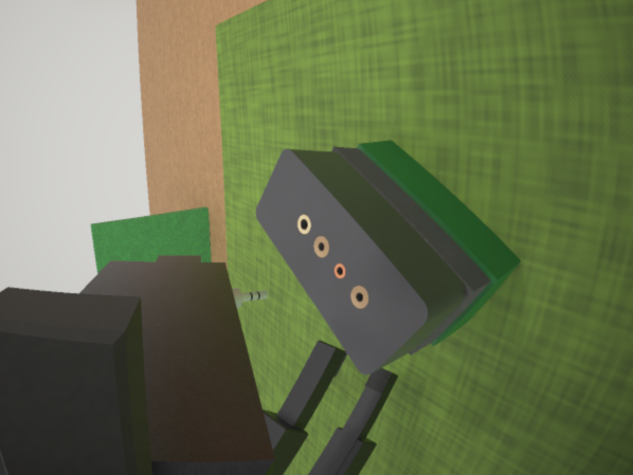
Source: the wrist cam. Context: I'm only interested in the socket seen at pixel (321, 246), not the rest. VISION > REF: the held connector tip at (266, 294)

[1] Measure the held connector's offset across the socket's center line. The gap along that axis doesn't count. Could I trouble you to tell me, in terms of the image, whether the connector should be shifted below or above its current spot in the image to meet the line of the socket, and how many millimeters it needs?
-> Above, 17 mm

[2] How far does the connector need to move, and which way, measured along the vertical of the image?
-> 17 mm toward the top

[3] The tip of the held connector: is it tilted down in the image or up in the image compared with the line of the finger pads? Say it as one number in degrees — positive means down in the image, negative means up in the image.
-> +3

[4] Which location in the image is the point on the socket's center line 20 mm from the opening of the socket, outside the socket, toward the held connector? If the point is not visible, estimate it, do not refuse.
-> (289, 251)

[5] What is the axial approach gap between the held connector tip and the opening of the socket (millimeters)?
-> 34 mm

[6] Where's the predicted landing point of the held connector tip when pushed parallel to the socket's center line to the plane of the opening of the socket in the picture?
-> (325, 281)

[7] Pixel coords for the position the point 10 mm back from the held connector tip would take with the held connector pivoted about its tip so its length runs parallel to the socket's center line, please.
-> (246, 298)
